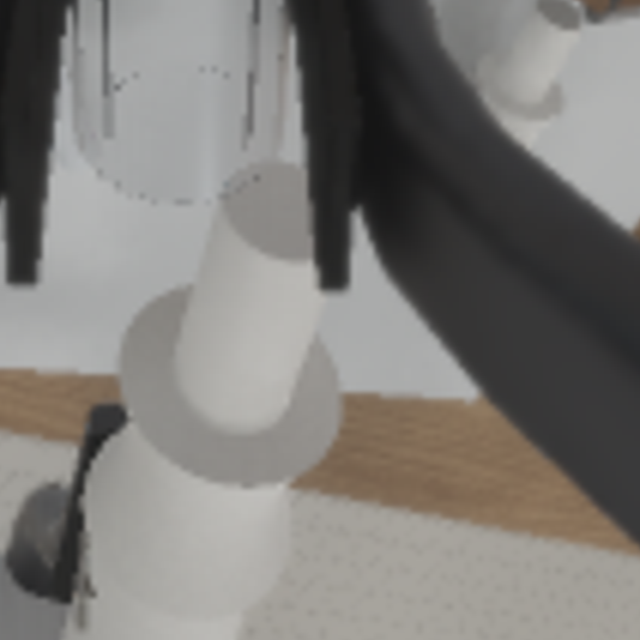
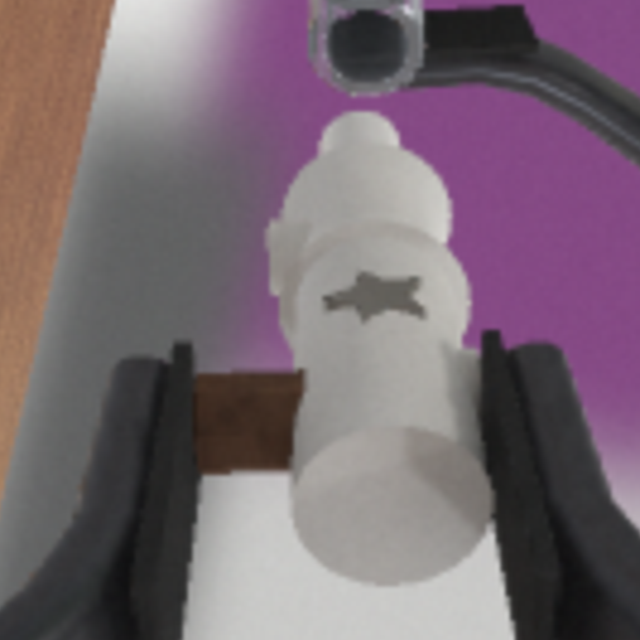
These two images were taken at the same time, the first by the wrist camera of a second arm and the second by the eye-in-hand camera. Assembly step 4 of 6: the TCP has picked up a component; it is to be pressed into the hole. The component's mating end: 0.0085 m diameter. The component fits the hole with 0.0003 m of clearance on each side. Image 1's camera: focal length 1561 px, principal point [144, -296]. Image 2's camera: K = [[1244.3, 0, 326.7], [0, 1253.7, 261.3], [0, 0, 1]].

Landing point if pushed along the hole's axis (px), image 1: [291, 114]
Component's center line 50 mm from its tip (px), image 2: [384, 423]
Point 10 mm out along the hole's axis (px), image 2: [366, 96]
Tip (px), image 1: [285, 209]
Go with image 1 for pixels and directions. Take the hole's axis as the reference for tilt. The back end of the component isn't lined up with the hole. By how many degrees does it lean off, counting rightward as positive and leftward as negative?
-10°
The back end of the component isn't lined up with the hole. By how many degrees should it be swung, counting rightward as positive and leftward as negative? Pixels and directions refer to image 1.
+10°
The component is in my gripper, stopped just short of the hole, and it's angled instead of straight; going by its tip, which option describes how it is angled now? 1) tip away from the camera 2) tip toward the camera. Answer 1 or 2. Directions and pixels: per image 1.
1
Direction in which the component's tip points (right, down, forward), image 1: [0.17, -0.84, -0.51]
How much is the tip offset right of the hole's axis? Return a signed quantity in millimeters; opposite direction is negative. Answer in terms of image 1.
7
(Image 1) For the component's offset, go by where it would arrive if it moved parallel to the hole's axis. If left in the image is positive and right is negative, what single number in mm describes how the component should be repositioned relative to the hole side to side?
+7 mm
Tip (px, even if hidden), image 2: [359, 147]
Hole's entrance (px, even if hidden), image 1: [178, 121]
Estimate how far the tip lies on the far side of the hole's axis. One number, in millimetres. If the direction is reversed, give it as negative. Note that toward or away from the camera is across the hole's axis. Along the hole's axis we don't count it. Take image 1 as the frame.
1
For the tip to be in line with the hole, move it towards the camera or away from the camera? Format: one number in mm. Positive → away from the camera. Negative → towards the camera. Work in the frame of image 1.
-1
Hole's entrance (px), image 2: [366, 48]
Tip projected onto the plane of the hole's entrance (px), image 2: [360, 102]
